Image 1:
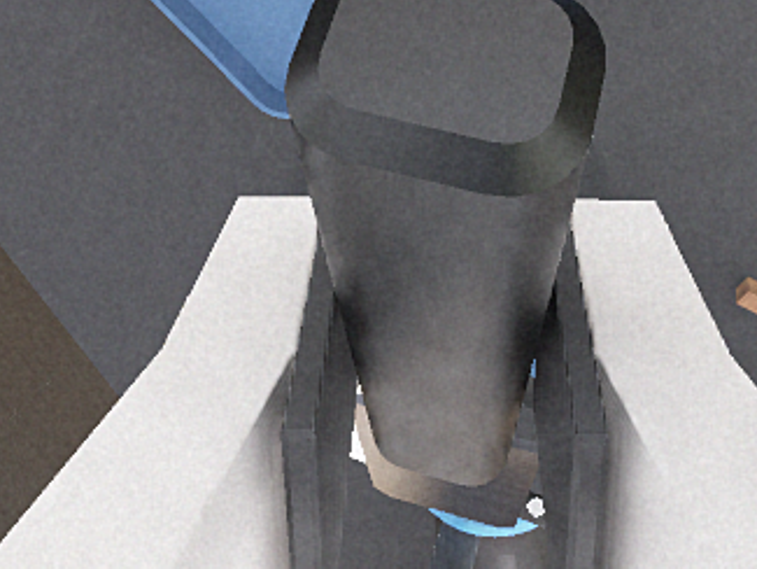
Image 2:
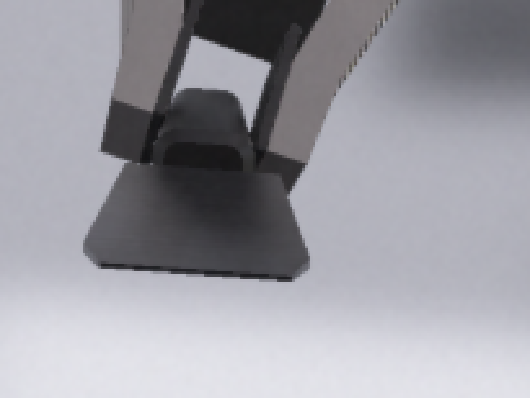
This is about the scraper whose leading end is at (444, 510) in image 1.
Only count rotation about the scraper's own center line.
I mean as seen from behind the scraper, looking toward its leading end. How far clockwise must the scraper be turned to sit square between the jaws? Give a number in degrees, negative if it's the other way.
-14
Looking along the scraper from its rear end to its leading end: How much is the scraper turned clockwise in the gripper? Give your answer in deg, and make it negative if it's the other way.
14
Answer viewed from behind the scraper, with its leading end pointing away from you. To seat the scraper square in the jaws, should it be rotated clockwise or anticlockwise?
Anticlockwise
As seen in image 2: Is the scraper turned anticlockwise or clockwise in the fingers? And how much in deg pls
Anticlockwise, 14°
